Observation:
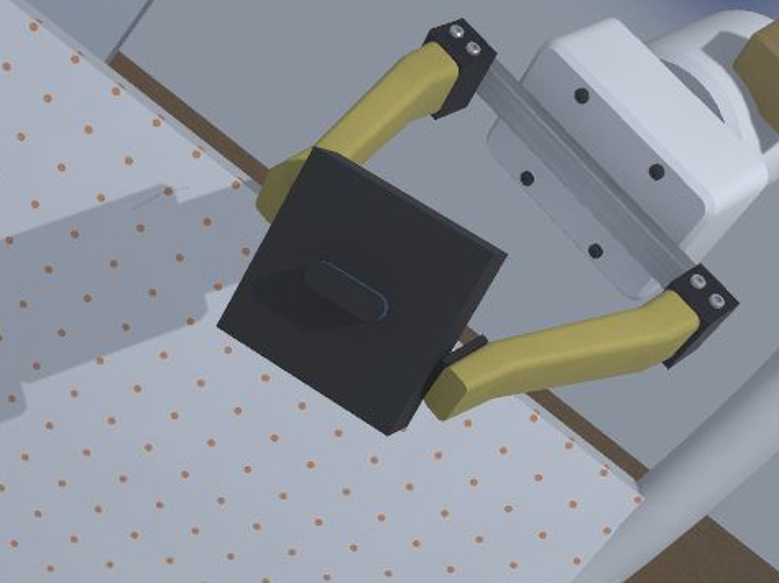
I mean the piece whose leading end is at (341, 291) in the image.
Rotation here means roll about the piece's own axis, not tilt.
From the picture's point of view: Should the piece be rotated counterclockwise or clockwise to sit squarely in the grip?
Clockwise

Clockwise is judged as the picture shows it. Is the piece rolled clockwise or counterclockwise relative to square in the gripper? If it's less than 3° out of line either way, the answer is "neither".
Counterclockwise

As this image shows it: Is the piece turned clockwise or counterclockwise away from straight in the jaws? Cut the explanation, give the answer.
Counterclockwise
